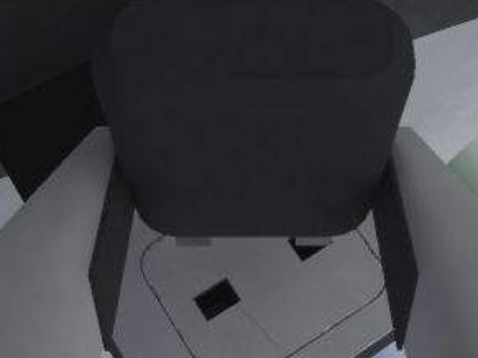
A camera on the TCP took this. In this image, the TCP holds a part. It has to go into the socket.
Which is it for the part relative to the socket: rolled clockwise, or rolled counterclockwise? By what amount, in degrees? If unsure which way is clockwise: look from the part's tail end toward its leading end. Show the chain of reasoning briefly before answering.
Across its leading end, its midline runs from [177, 237] to [329, 236]
Matched to the socket, that would run from [188, 276] to [315, 199]
So it's rolled about 33° clockwise
Answer: 33 deg clockwise
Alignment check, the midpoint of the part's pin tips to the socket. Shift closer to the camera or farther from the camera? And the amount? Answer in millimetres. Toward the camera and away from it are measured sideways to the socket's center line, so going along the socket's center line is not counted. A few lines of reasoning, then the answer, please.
Leading end at [253, 236], socket at [264, 269]
Gap along the axis ≈ 9.2 mm
Pushed straight in, it lands at [250, 250]
Its miss has a component of 14.4 px farther from the camera
Scale that way ≈ 4.9 px/mm
Offset = 14.4 / 4.9 = 2.9 mm
Answer: 2.9 mm closer
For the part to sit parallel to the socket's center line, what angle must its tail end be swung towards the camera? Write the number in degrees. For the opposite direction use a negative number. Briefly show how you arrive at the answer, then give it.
If it were straight, the part would be seen about 17° from end-on
It's seen about 23° from end-on
Its tail end leans 23 - 17 = 6° farther from the camera, so its leading end points closer to the camera
Answer: 6
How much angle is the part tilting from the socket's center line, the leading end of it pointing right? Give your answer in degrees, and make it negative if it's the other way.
5
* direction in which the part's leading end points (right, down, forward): [0.00, 0.47, 0.88]
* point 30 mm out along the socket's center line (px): [280, 221]
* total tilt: 7 deg
